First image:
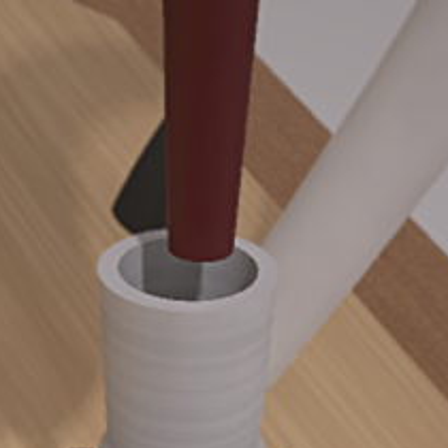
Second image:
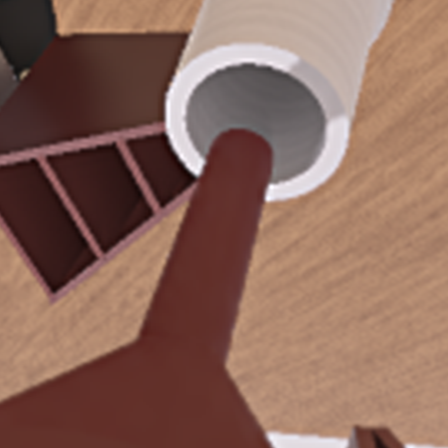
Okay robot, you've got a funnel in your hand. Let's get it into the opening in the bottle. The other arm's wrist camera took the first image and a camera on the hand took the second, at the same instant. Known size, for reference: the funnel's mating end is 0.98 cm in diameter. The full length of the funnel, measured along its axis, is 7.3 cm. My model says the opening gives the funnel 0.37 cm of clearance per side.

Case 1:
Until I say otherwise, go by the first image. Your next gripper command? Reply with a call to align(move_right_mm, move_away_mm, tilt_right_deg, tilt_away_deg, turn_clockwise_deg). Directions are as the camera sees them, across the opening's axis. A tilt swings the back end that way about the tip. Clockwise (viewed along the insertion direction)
align(-1.4, 1.6, 0, 0, 0)
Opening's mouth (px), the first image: (188, 266)
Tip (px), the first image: (200, 247)
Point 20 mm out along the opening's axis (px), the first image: (194, 84)
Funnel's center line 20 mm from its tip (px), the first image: (208, 53)
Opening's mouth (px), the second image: (255, 126)
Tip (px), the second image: (241, 156)
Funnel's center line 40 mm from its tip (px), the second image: (164, 407)
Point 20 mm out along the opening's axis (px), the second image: (220, 239)
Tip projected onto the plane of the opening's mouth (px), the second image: (247, 139)
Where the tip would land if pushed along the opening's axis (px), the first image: (199, 273)
